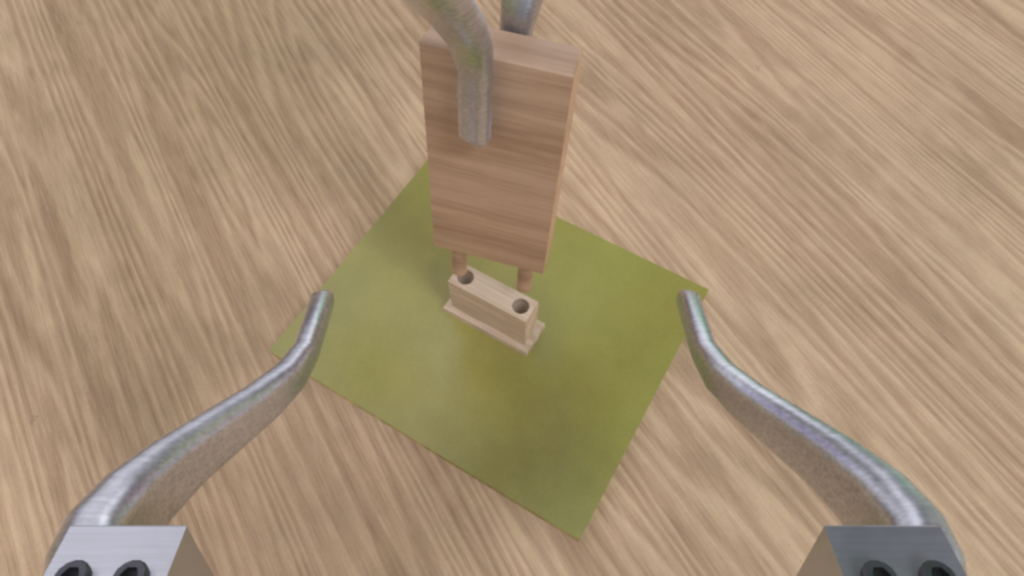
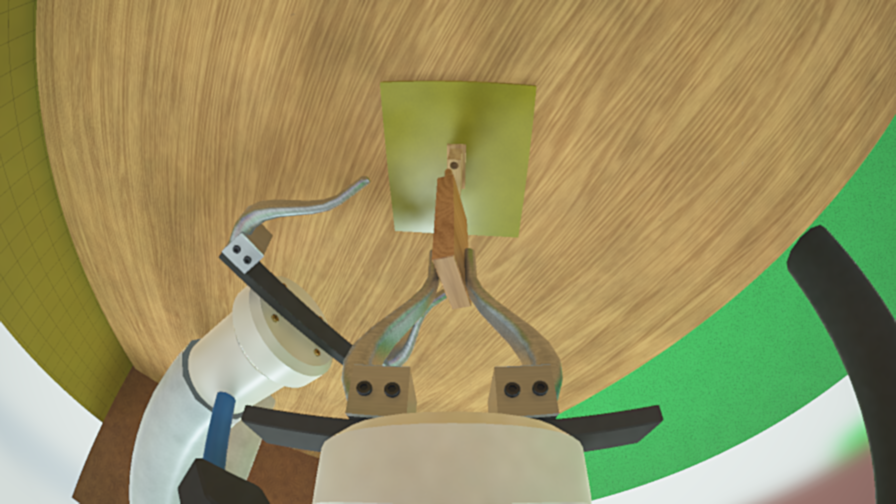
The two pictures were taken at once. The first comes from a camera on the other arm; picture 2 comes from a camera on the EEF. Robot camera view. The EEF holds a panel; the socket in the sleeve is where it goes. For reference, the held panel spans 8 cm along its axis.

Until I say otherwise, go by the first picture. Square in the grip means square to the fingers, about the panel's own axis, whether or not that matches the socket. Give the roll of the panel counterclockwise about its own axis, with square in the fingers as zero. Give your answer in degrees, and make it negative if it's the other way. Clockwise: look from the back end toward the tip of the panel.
15

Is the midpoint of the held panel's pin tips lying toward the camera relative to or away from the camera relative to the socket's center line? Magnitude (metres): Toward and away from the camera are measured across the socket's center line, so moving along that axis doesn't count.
0.0000 m

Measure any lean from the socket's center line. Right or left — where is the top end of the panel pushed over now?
It is pushed over to the right.

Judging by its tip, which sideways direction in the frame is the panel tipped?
Left

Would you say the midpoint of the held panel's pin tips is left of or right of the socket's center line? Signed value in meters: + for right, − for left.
-0.0003

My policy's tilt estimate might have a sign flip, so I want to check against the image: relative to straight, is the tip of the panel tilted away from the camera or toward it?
The tip is tilted toward the camera.

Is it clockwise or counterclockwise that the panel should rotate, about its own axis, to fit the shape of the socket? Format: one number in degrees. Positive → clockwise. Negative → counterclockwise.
15

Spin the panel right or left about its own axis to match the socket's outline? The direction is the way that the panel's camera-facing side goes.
left

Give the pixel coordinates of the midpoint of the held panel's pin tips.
[491, 279]

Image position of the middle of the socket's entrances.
[492, 291]

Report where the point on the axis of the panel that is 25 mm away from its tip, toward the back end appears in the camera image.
[493, 225]

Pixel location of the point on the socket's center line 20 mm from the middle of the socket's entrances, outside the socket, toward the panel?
[491, 256]

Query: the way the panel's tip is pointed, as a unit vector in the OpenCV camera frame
[-0.04, 0.54, 0.84]

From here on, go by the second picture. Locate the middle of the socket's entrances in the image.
[454, 179]

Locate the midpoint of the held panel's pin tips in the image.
[452, 185]

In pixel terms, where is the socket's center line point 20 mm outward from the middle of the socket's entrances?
[450, 197]

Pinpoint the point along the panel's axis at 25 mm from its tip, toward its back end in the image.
[452, 209]

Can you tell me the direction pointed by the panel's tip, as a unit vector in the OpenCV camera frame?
[0.00, -0.64, 0.76]

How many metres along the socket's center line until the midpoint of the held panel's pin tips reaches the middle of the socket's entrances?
0.0072 m

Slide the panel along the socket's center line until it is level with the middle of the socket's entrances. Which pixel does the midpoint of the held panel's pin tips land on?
[453, 179]

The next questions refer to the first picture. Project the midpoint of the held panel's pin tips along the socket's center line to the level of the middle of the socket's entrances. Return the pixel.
[491, 291]
